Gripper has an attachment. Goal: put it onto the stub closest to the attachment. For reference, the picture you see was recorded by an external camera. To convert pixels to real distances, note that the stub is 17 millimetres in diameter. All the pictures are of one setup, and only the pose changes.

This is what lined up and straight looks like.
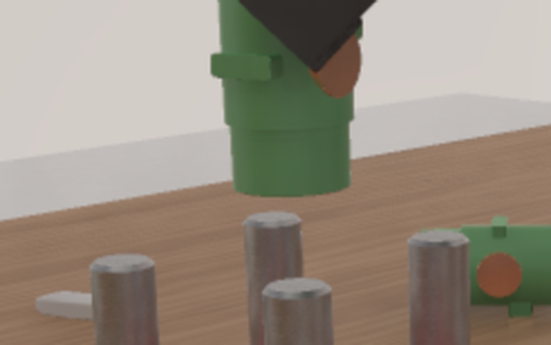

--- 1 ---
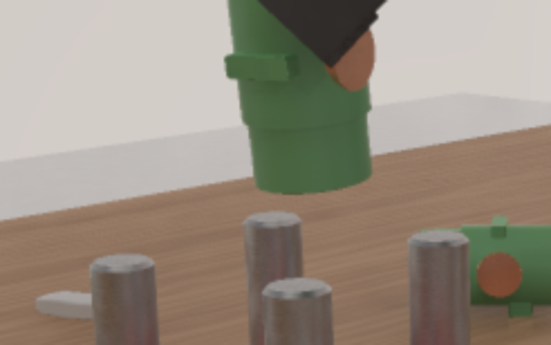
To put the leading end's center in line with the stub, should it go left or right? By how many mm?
left, 5.2 mm

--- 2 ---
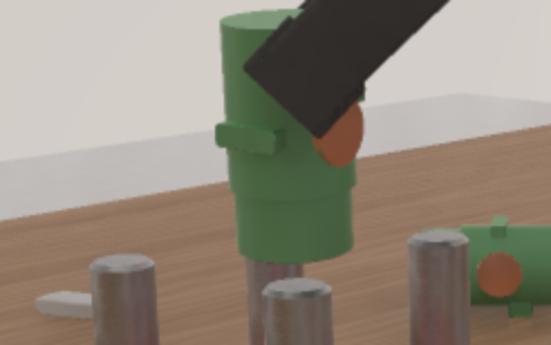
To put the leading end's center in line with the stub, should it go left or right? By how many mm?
left, 0.1 mm

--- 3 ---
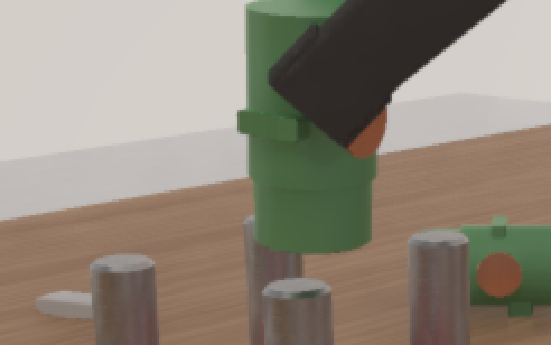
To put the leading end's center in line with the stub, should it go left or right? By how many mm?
left, 4.5 mm

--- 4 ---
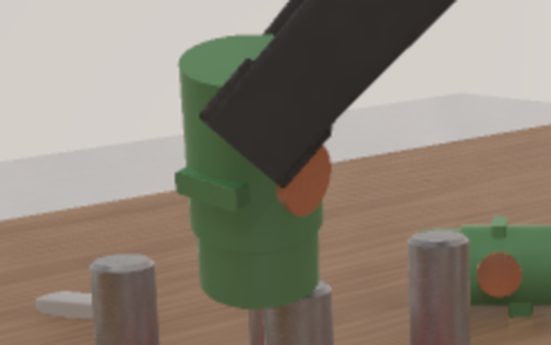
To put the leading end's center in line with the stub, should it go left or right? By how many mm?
right, 8.7 mm

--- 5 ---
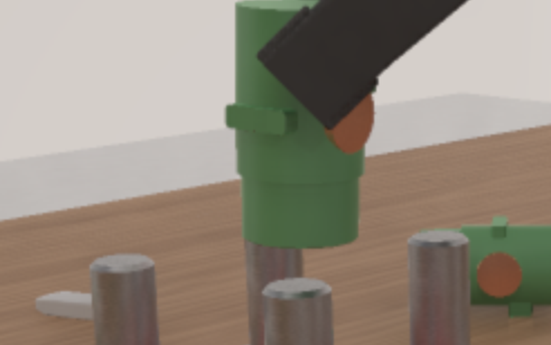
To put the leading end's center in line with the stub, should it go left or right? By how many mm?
left, 1.4 mm

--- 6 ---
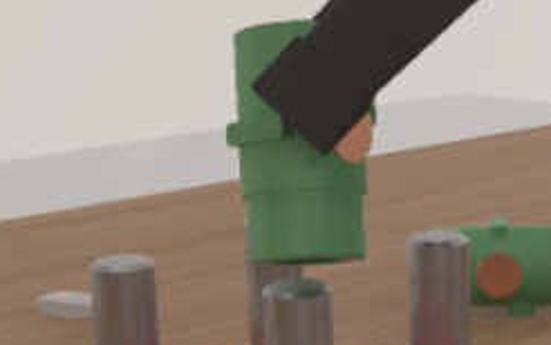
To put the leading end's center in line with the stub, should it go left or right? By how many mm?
left, 3.0 mm

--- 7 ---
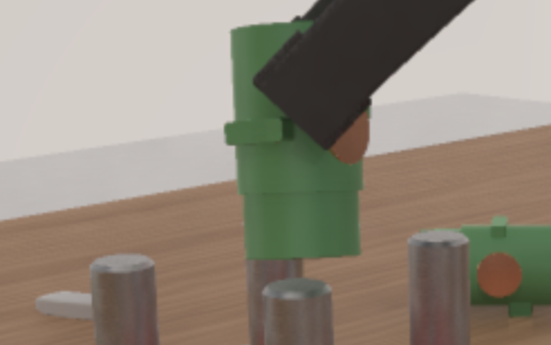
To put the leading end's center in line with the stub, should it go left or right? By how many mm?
left, 2.0 mm
